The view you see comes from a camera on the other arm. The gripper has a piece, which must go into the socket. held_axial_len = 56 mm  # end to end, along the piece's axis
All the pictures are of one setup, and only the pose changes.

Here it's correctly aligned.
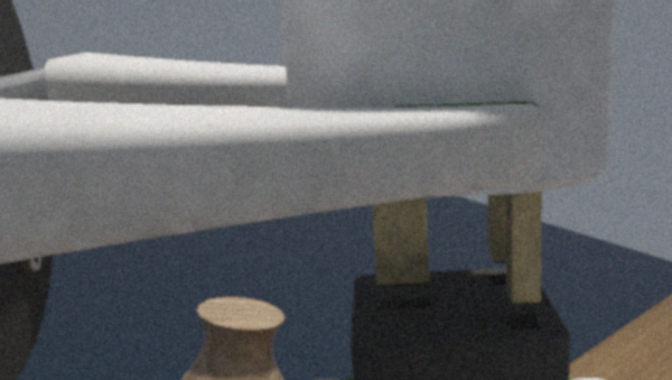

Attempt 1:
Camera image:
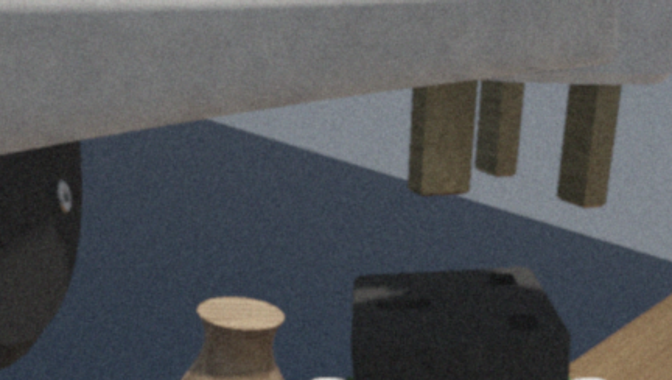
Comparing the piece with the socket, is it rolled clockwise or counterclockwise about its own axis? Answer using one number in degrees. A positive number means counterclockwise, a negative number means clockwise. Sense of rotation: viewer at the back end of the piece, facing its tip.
+26.2
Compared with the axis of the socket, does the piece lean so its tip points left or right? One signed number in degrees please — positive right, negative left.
-5.4
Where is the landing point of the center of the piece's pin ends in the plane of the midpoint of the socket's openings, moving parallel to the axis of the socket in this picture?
(484,306)
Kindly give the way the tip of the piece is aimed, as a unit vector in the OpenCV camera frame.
[-0.07, 0.92, 0.39]

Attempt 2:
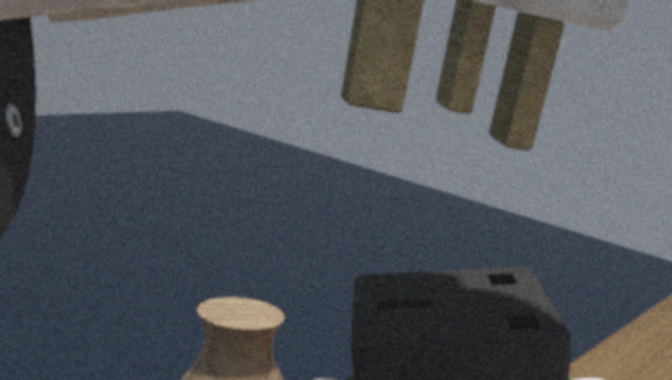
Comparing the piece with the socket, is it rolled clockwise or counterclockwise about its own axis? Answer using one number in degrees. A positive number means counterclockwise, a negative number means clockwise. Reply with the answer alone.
+16.6
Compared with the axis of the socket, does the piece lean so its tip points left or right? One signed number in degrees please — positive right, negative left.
-14.1
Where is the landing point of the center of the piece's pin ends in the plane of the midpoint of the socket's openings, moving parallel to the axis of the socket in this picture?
(427,303)
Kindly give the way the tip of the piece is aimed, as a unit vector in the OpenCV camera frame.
[-0.22, 0.88, 0.41]

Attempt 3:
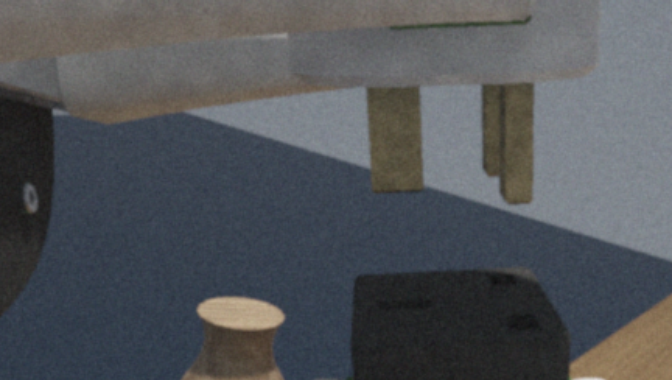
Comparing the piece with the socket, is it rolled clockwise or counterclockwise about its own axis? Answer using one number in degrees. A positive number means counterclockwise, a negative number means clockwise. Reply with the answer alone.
0.0
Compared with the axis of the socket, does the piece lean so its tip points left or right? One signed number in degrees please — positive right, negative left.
0.0
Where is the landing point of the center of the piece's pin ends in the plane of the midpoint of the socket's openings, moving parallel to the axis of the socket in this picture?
(448,288)
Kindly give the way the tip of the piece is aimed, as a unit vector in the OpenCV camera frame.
[0.02, 0.92, 0.39]
